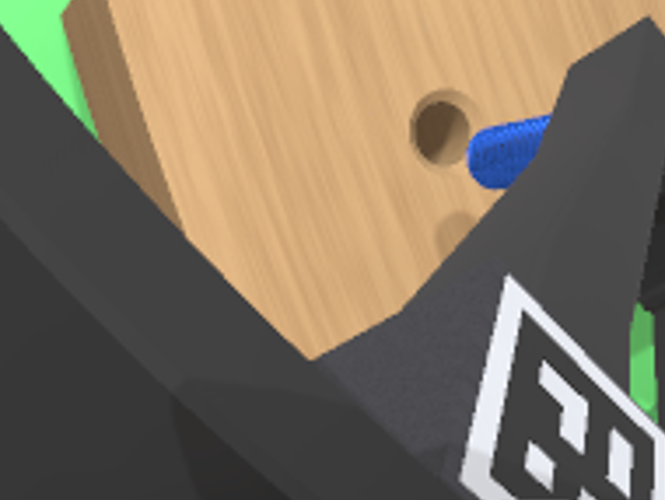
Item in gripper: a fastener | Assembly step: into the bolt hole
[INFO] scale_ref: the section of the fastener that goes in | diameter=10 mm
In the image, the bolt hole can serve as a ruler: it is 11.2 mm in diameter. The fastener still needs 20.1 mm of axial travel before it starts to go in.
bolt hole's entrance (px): [448, 133]
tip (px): [493, 158]
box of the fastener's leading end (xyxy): [465, 127, 520, 189]
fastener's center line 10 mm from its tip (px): [526, 153]
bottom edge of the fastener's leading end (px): [498, 189]
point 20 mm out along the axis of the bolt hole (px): [509, 121]
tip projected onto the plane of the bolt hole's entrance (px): [433, 166]
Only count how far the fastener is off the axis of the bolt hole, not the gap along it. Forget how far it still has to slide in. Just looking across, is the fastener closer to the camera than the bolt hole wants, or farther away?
closer
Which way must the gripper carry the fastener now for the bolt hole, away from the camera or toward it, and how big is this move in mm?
Away from the camera, 4.0 mm.
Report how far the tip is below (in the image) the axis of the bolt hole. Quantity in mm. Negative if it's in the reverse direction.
5.2
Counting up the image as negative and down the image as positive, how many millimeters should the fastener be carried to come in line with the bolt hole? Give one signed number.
-5.2 mm
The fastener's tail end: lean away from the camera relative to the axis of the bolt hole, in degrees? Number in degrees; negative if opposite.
-2
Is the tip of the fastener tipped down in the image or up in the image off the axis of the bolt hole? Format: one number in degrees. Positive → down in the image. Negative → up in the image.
0
